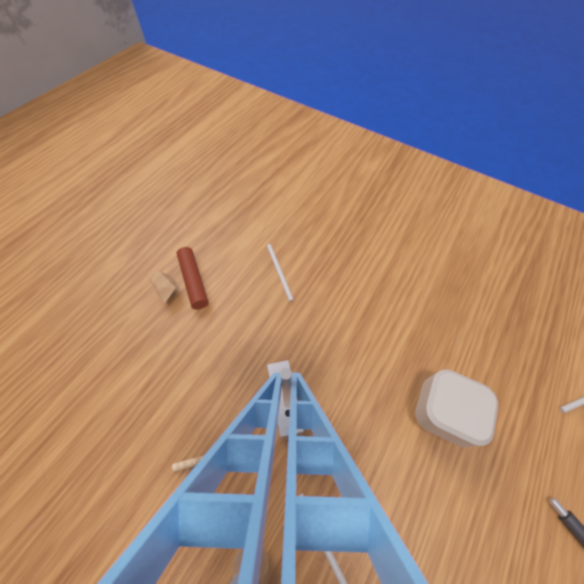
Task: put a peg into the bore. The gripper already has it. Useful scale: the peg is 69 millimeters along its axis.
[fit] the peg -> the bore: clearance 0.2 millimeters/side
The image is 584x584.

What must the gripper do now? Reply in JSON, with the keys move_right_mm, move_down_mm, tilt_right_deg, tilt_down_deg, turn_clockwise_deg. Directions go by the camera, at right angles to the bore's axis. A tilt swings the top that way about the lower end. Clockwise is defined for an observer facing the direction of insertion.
{"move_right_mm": 0.0, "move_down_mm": 0.2, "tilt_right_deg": 0, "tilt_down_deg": 0, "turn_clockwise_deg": 0}
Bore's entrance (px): [288, 413]
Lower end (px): [287, 403]
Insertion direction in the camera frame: [-0.01, 0.48, 0.87]
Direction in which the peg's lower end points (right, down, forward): [-0.01, 0.49, 0.87]
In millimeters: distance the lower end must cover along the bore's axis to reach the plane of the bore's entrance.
Can't tell exactly from nearly end-on: roughly 21 to 45 mm. A side view would settle it.
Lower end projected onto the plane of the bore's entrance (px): [288, 412]
